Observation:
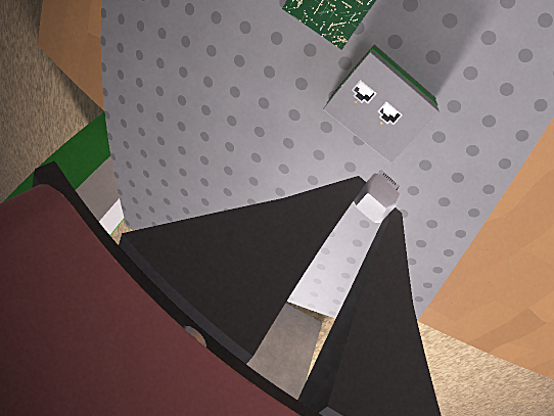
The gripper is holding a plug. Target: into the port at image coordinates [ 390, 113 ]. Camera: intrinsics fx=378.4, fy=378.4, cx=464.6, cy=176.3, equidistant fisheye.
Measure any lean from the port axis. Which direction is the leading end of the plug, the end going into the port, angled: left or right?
right

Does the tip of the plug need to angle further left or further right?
Further left

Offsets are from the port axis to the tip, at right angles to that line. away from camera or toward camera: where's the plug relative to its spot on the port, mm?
away from camera, 11.8 mm

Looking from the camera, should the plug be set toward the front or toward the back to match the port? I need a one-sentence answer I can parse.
It should be set toward the front.

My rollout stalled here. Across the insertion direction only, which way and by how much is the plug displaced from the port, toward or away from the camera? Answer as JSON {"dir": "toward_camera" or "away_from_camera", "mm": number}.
{"dir": "away_from_camera", "mm": 11.8}

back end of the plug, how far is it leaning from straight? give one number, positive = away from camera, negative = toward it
-6.6°

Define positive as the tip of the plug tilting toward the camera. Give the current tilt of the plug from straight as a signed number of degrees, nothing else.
-6.6
